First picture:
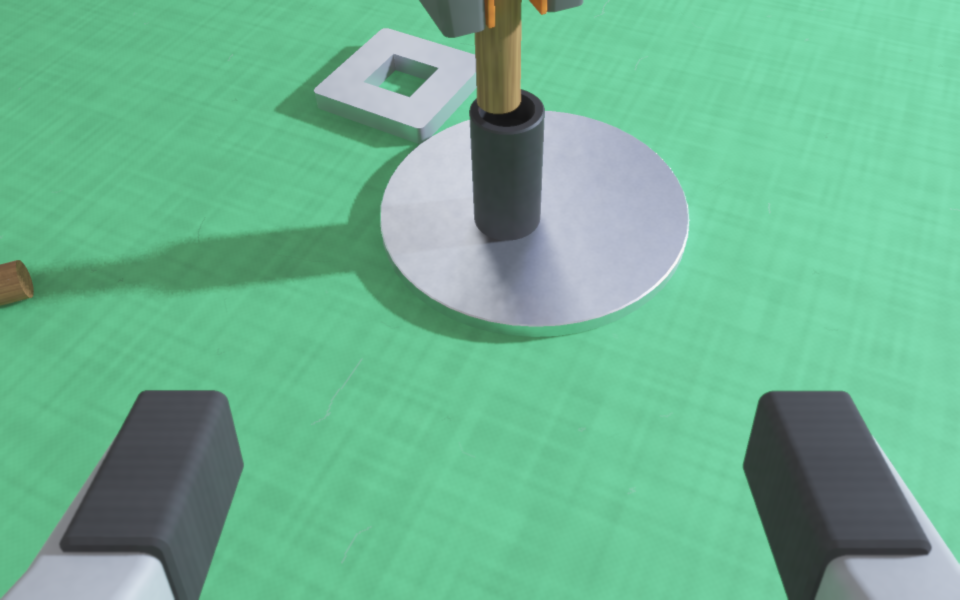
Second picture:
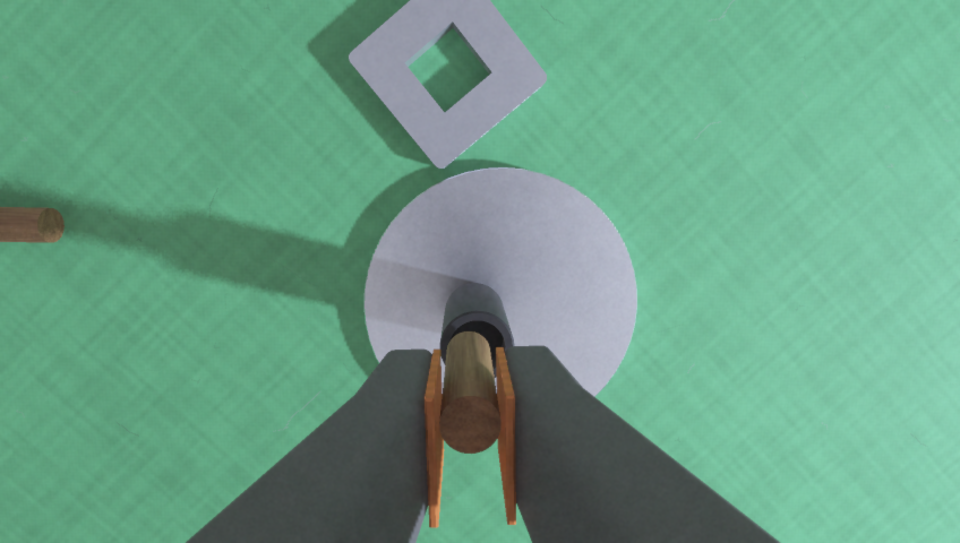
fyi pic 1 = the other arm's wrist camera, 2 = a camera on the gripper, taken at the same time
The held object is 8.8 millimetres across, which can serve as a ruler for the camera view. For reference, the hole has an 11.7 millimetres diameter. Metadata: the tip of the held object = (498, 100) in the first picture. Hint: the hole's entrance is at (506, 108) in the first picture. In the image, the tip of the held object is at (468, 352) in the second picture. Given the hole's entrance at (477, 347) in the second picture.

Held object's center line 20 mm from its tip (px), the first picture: (497, 9)
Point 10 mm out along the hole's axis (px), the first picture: (506, 67)
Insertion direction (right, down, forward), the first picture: [0.03, 0.64, 0.77]
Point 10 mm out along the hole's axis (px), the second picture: (478, 364)
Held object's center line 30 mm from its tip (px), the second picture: (470, 417)
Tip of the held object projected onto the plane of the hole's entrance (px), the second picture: (468, 348)
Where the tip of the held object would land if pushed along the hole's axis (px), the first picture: (498, 111)

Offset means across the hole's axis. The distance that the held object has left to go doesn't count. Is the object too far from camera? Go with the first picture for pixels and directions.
No

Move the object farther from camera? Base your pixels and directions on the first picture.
Yes
